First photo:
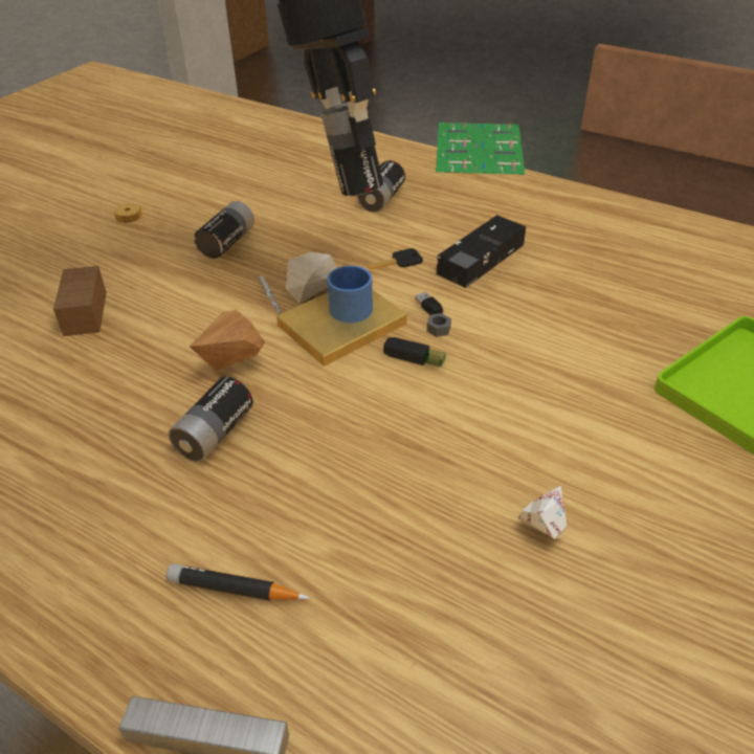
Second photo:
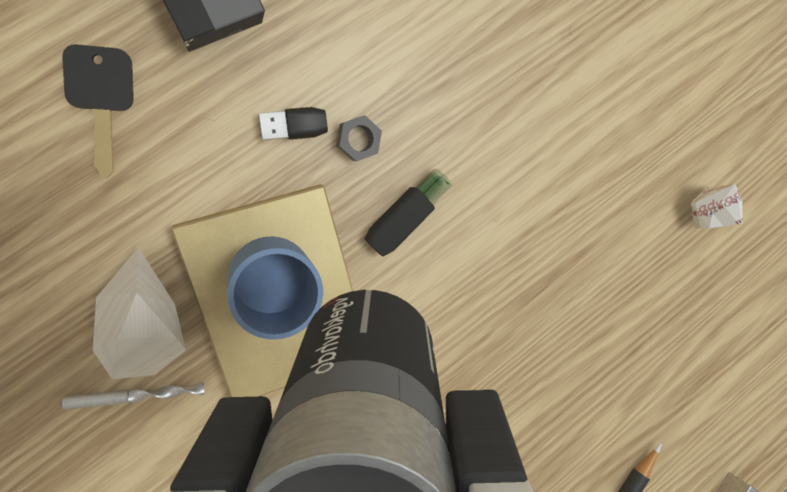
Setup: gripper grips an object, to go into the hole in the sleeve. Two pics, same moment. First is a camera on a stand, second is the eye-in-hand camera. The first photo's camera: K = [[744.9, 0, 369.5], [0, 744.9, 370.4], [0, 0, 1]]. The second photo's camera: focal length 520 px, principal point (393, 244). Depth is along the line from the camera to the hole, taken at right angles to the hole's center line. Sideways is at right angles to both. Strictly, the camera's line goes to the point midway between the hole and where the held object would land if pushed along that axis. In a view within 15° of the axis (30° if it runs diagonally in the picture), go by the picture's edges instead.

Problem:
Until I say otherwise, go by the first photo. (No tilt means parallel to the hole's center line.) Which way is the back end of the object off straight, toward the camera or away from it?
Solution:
Away from the camera, by 13.6°.
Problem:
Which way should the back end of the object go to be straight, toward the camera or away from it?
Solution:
Toward the camera, by 13.6°.
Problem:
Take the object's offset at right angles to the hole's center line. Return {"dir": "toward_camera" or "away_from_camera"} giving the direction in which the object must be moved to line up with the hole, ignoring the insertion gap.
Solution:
{"dir": "away_from_camera"}
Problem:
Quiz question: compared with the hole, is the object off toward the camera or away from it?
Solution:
Toward it
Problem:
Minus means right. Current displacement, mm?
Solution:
-13.0 mm
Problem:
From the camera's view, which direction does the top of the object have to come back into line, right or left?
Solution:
Right
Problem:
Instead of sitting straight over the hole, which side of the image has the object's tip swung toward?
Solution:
Right
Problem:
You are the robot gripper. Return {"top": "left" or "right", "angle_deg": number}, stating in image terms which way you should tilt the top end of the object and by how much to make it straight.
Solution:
{"top": "right", "angle_deg": 12.3}
